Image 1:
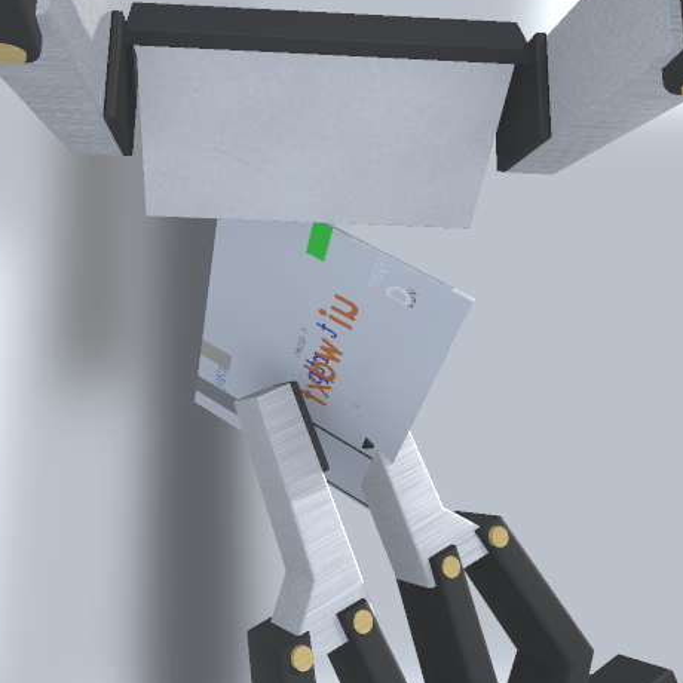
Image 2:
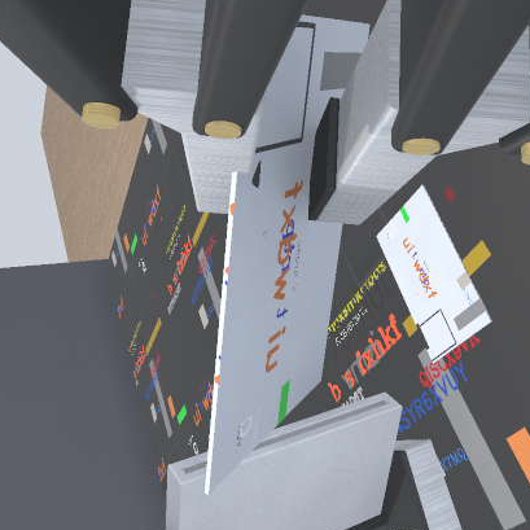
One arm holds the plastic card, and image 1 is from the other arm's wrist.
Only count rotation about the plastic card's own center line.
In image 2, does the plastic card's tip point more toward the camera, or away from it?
away

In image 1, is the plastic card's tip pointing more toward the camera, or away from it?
toward

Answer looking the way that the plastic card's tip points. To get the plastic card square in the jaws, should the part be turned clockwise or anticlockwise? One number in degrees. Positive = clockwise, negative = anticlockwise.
-30

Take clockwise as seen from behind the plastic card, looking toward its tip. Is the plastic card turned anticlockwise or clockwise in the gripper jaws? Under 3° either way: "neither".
clockwise
